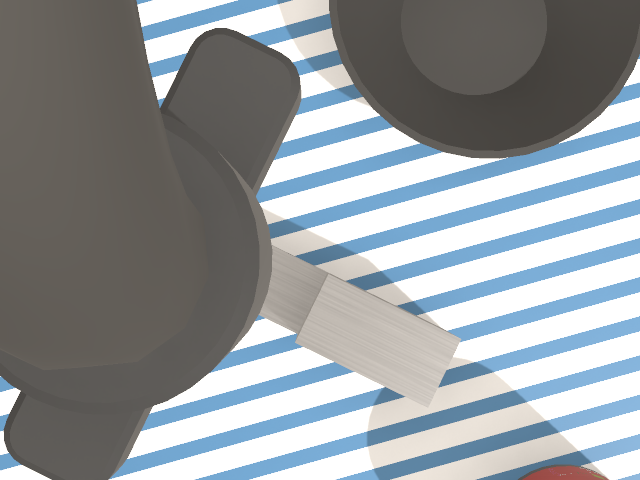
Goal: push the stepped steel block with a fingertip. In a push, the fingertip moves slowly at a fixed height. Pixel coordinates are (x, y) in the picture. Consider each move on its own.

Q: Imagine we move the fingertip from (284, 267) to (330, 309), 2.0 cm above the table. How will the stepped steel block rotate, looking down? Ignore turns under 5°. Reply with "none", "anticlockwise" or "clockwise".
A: none

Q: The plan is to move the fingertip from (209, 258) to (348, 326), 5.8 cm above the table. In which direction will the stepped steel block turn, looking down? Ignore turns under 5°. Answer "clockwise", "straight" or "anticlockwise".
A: straight

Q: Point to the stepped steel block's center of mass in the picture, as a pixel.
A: (338, 316)

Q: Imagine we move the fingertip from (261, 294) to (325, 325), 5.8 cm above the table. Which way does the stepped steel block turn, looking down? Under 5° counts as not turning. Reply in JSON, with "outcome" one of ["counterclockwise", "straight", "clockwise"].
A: {"outcome": "straight"}

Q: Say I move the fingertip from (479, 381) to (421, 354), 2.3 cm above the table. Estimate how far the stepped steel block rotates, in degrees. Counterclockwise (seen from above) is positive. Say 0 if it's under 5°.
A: 0

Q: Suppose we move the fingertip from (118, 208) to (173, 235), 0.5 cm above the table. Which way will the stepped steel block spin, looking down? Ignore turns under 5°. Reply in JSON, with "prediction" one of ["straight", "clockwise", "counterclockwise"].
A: {"prediction": "straight"}

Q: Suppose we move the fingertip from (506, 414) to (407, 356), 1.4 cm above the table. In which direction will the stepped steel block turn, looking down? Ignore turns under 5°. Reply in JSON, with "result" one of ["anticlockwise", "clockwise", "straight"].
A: {"result": "straight"}

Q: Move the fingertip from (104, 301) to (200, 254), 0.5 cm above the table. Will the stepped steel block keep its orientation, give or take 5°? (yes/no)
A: no

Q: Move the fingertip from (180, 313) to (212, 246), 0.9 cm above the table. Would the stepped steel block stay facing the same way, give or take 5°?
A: No

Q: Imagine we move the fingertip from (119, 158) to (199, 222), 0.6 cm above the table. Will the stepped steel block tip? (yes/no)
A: no
